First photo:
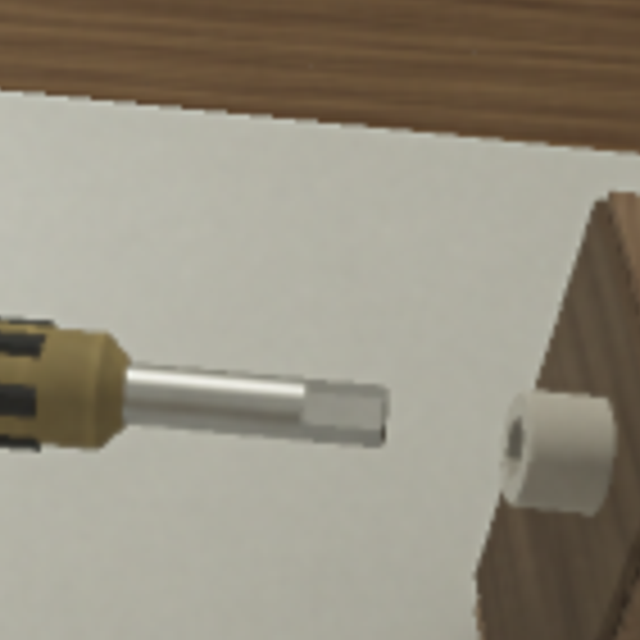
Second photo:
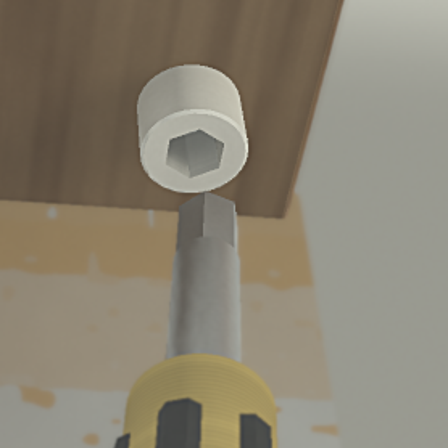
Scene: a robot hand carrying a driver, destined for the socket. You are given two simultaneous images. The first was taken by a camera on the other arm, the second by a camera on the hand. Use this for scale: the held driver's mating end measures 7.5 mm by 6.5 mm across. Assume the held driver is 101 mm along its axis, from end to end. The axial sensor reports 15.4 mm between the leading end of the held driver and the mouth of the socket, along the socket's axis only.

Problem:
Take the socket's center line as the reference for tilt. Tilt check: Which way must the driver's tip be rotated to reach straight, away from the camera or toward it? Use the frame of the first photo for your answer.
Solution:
The tip must be rotated 11° away from the camera.

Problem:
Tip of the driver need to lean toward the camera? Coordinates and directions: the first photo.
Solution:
No

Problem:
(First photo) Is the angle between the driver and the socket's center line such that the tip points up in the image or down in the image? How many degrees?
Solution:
up, 1°

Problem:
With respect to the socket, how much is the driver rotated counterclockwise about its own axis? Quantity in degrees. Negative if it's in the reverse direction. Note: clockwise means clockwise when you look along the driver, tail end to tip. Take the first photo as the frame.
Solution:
15

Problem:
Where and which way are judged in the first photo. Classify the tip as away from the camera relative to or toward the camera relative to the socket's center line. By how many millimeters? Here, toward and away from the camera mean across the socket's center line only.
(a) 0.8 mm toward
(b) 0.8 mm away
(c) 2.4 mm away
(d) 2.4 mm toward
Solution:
c

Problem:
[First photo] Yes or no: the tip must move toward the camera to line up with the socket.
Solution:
yes
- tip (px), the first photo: (386, 417)
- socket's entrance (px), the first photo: (514, 447)
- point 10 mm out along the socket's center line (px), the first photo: (433, 438)
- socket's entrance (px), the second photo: (194, 153)
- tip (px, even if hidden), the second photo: (208, 215)
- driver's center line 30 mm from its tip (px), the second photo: (202, 383)
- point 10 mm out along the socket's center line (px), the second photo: (201, 205)
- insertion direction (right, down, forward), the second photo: [-0.09, -0.59, 0.80]
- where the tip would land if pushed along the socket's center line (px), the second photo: (197, 135)
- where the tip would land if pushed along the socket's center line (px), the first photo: (511, 430)
